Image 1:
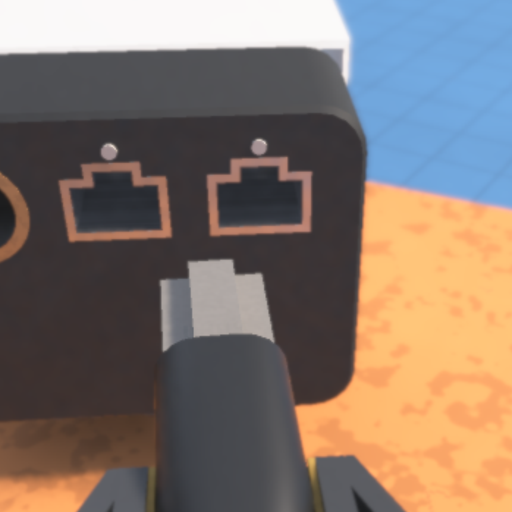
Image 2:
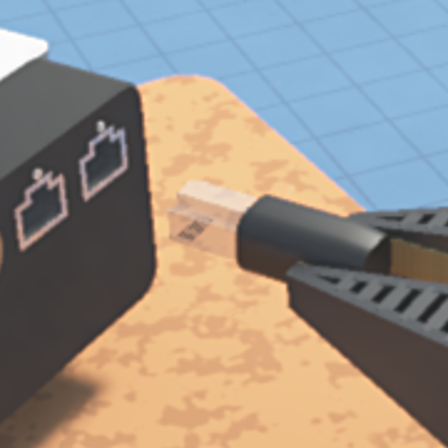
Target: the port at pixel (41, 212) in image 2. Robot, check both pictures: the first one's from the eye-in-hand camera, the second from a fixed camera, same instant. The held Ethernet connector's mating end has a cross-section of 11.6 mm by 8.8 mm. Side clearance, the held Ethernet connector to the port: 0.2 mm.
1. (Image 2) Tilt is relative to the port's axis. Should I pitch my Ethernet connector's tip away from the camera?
Yes.
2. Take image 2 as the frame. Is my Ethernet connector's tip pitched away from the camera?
No.
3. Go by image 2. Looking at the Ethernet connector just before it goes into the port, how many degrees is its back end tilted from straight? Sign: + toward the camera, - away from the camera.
-3°
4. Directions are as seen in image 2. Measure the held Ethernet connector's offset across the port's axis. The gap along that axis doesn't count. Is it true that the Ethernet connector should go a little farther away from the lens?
No
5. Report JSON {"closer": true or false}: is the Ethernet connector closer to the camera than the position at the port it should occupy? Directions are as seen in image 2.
{"closer": false}
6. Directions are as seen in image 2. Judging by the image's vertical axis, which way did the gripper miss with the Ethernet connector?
Up
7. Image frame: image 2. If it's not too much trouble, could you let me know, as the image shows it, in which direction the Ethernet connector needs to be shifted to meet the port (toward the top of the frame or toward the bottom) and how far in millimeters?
Toward the bottom of the frame, 9 mm
